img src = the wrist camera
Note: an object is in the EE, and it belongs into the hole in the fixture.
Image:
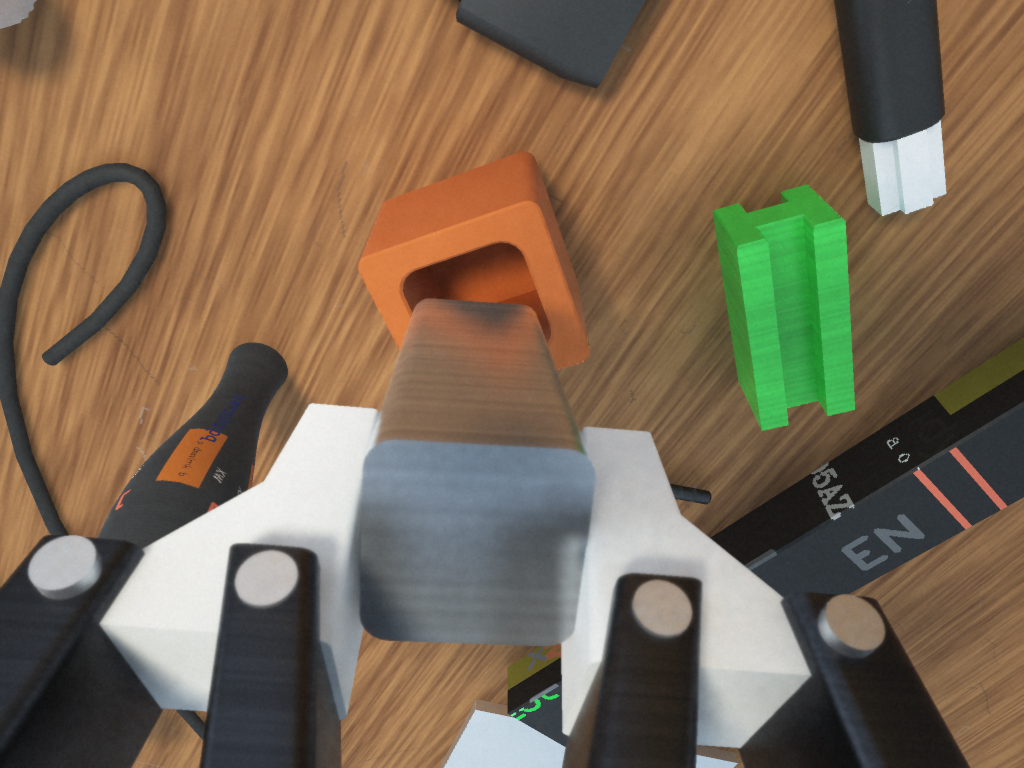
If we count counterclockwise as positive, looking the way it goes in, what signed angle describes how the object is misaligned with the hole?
-24.8°
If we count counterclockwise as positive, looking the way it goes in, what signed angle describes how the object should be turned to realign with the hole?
24.8°
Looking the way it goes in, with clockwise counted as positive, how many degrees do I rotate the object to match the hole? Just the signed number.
-24.8
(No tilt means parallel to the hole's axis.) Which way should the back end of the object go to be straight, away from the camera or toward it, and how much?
Away from the camera, 15.5 degrees.
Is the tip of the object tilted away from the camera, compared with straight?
Yes
